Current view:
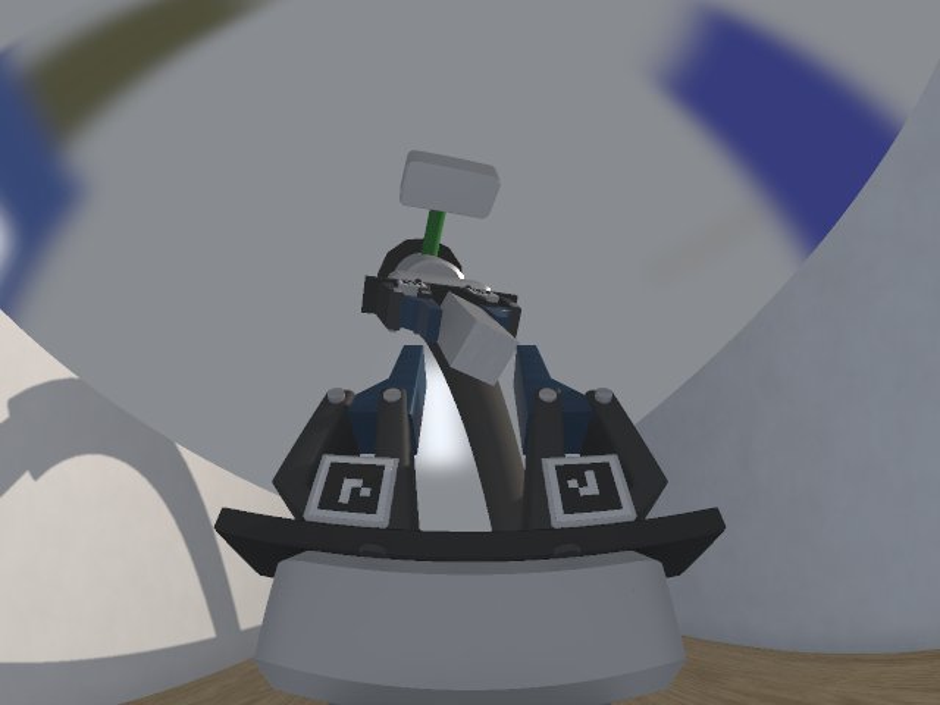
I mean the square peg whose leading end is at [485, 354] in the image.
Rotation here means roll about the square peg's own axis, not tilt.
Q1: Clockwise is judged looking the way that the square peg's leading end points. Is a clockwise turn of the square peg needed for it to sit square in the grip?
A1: Yes
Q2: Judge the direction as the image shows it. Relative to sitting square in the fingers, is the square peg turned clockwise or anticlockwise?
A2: Clockwise
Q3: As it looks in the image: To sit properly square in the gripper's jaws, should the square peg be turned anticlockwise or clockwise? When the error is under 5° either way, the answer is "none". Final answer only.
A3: Anticlockwise
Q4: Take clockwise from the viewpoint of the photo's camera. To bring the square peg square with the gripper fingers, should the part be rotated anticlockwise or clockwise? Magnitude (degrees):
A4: 19.8° anticlockwise
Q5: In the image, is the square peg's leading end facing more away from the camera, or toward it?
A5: Toward
